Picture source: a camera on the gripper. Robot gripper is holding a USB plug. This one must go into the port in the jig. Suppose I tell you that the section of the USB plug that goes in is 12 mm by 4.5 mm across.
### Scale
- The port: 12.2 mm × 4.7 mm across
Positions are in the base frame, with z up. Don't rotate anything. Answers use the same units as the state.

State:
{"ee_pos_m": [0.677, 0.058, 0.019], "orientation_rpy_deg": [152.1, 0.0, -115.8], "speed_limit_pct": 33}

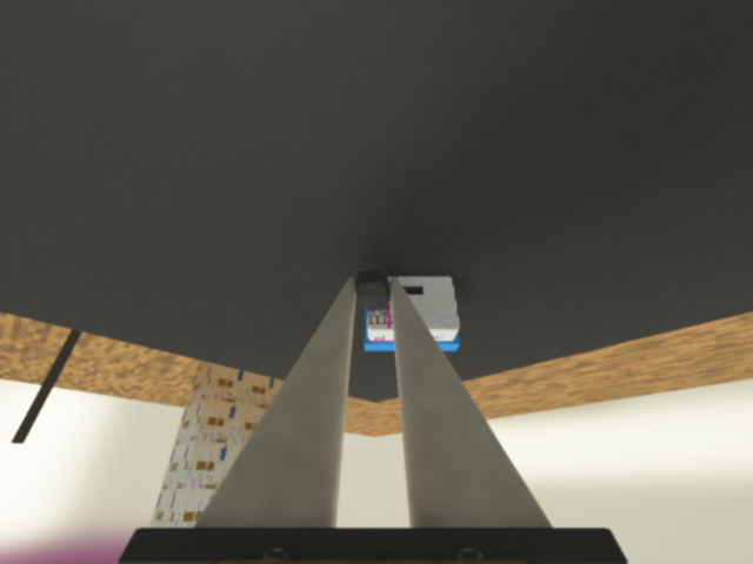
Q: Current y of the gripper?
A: 0.058

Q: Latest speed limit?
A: 33%
